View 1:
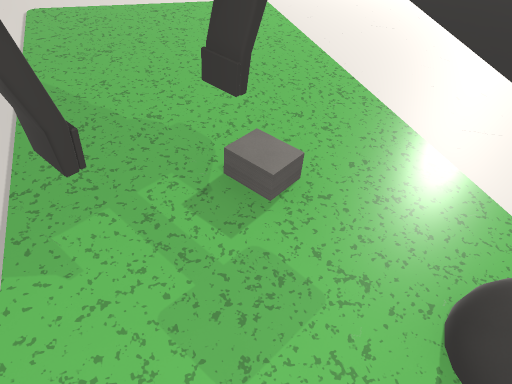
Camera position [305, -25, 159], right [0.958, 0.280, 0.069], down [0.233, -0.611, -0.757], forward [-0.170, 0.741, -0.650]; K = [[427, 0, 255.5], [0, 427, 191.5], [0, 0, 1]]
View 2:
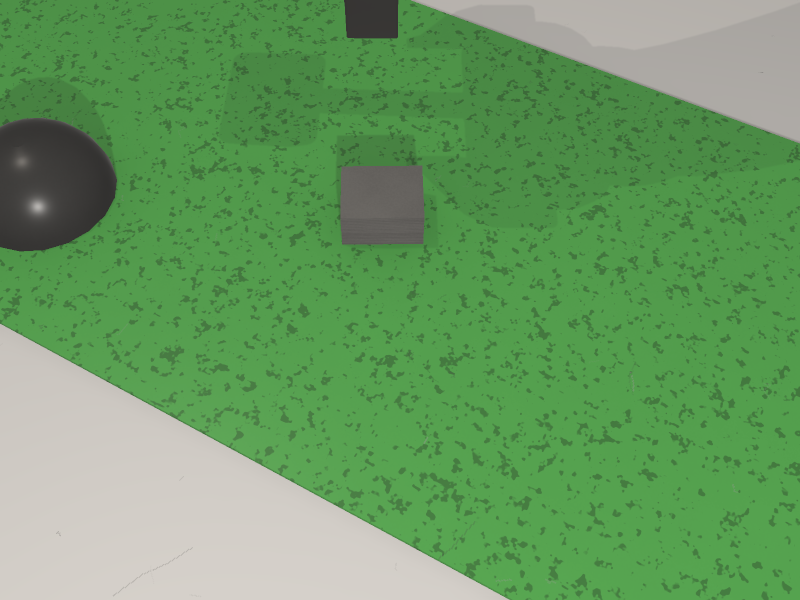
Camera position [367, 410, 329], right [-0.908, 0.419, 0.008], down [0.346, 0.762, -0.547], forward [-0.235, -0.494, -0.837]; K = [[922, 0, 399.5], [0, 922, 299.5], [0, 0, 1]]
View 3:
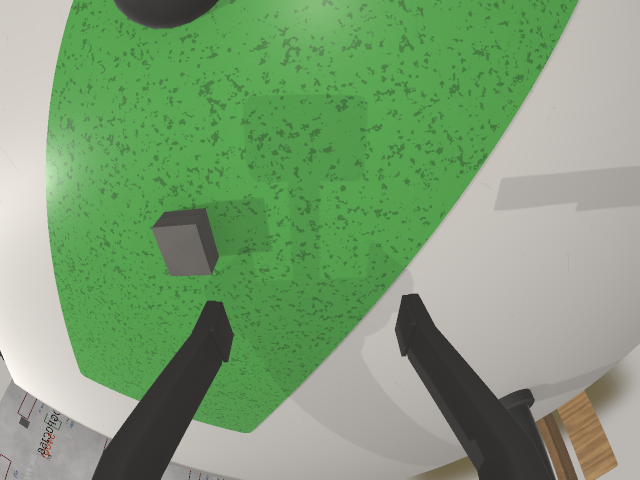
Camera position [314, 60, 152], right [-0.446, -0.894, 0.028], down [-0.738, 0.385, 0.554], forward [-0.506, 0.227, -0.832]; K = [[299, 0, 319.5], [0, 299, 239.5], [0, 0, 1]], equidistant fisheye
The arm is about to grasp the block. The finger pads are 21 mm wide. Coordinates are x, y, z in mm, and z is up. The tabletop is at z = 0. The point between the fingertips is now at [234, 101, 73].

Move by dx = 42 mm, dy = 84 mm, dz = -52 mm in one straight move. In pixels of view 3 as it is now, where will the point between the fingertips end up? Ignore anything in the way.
[153, 245]

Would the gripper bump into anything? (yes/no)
no
